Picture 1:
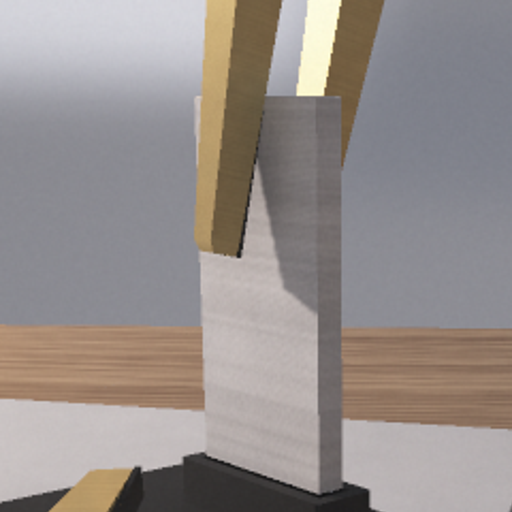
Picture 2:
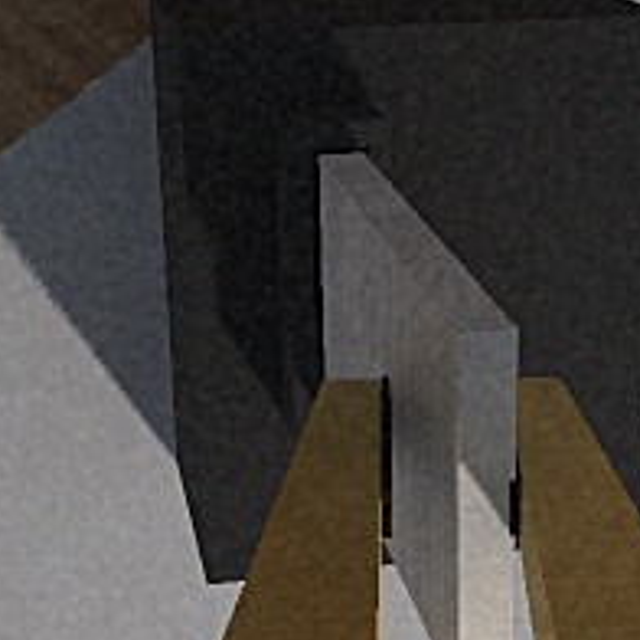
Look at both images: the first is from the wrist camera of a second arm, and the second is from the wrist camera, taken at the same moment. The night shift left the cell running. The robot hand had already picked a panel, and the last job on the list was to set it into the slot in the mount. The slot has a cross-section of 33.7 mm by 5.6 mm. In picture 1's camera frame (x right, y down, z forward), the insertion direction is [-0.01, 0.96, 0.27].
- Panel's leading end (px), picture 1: (271, 472)
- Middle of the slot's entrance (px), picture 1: (272, 472)
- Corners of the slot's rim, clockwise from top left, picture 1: (206, 457), (230, 452), (344, 490), (319, 496)
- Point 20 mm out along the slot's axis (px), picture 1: (270, 365)
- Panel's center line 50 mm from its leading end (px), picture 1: (266, 191)
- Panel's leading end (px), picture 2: (343, 290)
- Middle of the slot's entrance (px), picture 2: (342, 288)
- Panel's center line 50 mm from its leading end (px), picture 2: (442, 447)
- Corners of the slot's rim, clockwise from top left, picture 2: (315, 151), (363, 149), (367, 417), (322, 421)
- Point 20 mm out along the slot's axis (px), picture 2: (375, 342)
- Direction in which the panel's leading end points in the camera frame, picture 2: [-0.24, -0.34, 0.91]
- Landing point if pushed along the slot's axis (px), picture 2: (343, 289)
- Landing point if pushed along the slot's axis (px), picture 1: (271, 472)
